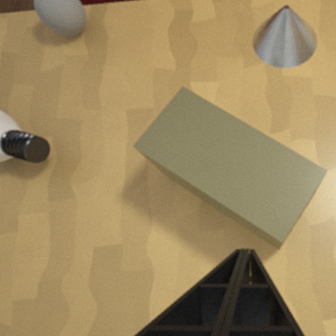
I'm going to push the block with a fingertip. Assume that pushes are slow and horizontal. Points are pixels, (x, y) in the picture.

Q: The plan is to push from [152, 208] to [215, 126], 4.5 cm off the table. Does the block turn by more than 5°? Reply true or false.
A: true
